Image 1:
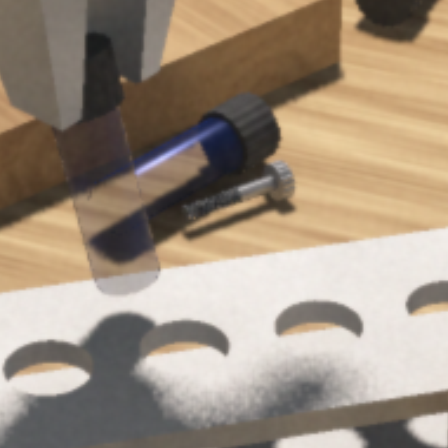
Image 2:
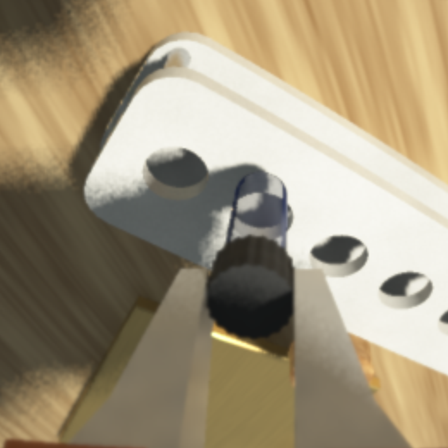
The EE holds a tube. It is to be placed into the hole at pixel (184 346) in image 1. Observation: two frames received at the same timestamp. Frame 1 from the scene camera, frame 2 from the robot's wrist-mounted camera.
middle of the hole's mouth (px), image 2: [261, 217]
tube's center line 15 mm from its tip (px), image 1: [106, 194]
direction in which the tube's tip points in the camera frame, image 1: [0.21, 0.83, 0.52]
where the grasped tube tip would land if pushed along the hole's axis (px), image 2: [261, 174]
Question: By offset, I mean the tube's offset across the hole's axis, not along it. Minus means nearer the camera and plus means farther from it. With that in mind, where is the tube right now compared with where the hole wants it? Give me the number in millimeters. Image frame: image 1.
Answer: +8.5 mm
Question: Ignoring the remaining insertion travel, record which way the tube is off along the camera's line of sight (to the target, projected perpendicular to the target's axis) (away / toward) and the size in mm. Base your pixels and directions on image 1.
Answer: Away, 8.5 mm
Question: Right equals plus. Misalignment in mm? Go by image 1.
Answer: -8.3 mm
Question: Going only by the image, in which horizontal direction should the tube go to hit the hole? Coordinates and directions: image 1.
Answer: Rightward
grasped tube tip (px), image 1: [129, 281]
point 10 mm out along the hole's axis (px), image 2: [261, 249]
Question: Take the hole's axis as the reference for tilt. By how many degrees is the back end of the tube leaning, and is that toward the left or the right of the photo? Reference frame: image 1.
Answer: 11°, toward the left.
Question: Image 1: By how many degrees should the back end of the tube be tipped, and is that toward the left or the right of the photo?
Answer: 11°, toward the right.
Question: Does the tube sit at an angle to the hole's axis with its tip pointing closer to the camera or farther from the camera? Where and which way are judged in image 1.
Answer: closer
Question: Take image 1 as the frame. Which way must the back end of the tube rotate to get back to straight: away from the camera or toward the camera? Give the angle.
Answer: Toward the camera, 9°
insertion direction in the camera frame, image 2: [-0.03, -0.70, 0.72]
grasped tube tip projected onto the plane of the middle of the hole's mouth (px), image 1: [130, 315]
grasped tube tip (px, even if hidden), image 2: [261, 194]
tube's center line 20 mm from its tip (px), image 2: [256, 241]
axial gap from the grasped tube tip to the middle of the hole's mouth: 6.7 mm
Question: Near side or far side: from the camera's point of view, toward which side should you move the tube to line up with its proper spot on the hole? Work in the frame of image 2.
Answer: Far side
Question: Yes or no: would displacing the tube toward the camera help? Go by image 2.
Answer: No
